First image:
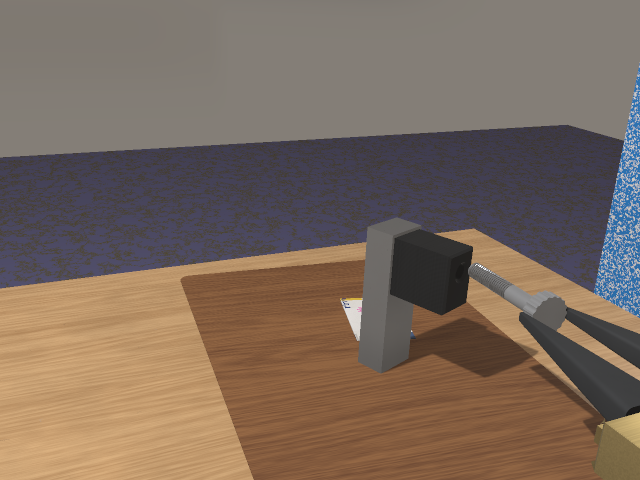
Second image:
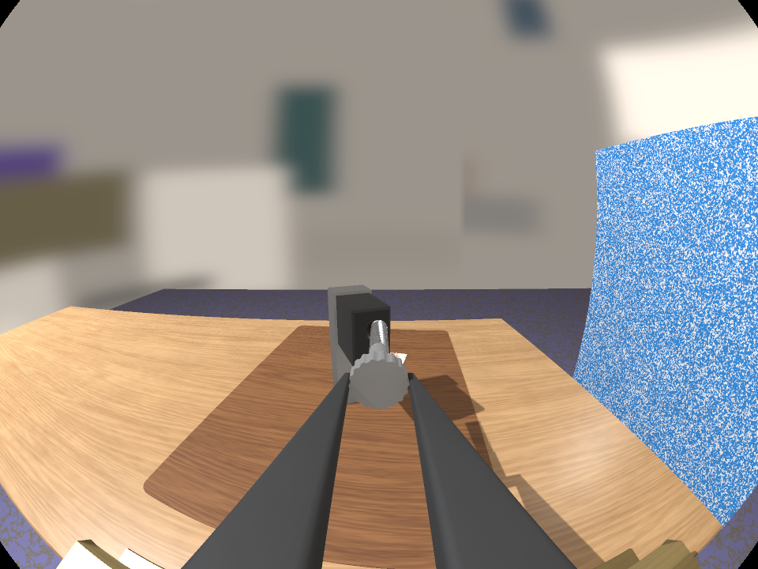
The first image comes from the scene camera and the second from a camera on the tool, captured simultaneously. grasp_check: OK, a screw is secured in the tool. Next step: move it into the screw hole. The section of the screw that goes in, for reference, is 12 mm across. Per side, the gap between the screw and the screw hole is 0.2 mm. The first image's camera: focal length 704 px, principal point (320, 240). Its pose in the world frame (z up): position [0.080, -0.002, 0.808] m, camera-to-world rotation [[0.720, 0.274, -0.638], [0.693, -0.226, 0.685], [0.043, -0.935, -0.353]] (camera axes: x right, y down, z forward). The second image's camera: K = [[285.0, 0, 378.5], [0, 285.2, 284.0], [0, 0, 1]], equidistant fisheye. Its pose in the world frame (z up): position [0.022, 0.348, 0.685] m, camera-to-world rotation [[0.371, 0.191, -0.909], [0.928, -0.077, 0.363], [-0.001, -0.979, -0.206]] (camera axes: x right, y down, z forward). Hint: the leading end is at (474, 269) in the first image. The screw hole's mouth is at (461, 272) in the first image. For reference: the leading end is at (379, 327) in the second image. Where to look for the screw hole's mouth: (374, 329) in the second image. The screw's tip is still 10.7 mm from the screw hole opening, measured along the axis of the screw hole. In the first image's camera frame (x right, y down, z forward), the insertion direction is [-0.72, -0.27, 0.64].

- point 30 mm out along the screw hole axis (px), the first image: (497, 285)
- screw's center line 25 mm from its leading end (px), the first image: (495, 283)
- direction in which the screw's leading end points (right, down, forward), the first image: [-0.41, -0.34, 0.85]
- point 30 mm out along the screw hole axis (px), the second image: (390, 344)
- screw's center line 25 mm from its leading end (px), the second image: (379, 340)
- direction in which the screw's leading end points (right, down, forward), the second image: [0.00, -0.21, 0.98]
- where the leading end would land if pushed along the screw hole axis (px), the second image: (373, 322)
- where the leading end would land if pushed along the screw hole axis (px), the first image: (461, 265)

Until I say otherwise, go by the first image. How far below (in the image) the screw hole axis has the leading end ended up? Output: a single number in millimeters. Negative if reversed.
-5

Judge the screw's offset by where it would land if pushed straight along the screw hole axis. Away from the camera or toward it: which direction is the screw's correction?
Away from the camera.

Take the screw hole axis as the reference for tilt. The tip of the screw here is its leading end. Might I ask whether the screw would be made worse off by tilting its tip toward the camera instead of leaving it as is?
No
